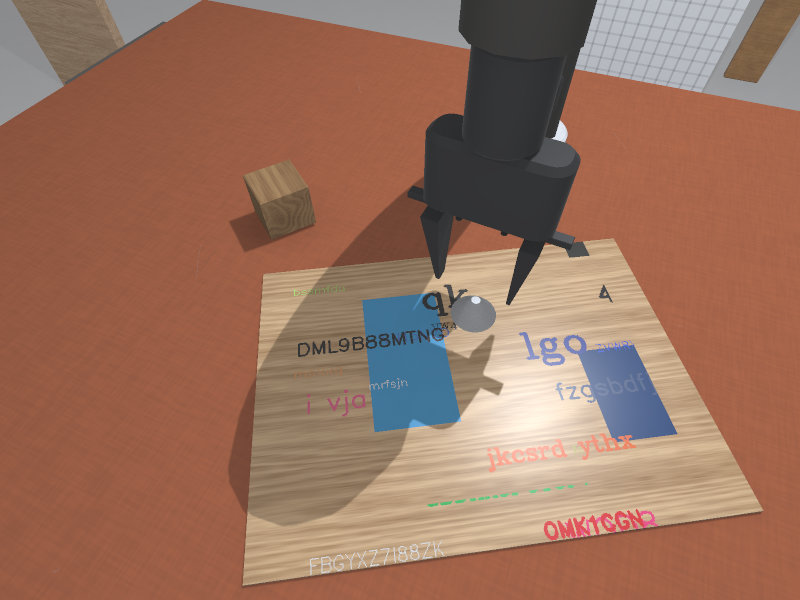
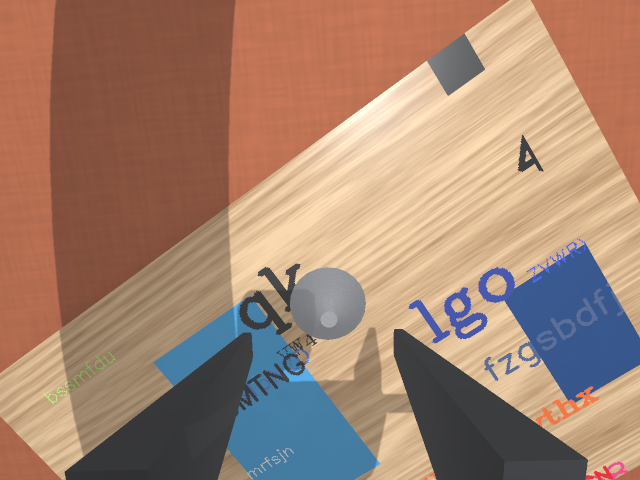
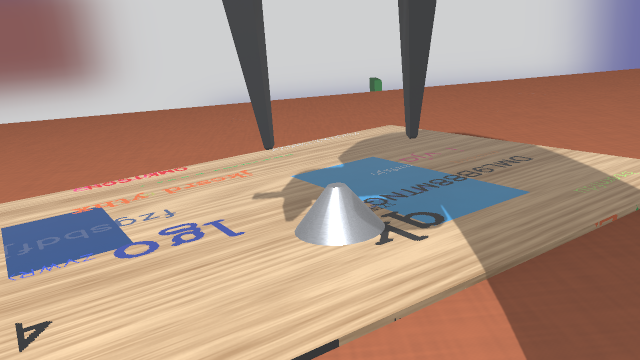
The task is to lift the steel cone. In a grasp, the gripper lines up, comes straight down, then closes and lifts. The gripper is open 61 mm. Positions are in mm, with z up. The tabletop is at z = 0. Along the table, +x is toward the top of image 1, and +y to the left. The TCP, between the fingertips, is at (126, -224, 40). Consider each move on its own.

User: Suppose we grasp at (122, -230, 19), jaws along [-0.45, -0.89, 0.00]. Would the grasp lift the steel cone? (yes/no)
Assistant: no

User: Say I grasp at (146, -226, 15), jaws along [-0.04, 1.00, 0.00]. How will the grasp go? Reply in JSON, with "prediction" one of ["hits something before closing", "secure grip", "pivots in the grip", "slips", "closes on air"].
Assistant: {"prediction": "closes on air"}
